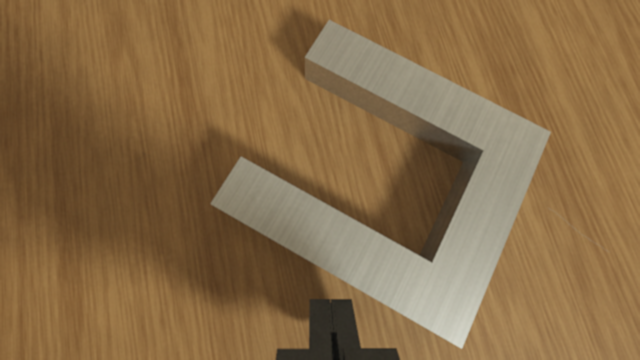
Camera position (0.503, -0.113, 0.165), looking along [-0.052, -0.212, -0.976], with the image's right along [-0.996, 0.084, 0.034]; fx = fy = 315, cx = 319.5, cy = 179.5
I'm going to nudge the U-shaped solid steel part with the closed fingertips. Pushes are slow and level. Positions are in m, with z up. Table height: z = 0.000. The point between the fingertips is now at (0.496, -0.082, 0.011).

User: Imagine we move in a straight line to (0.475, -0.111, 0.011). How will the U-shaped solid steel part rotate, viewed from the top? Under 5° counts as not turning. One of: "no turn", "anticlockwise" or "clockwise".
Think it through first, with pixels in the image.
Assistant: The push goes from (329, 318) to (367, 249).
In the image, it goes mostly up.
The center of mass is at (400, 180).
The push's line passes through the center of mass.
Pushing up, through the center of mass, slides it with almost no turn.
Answer: no turn

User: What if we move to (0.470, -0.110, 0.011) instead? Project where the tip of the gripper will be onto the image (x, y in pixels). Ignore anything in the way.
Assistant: (377, 250)

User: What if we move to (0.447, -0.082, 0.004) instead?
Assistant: (428, 305)
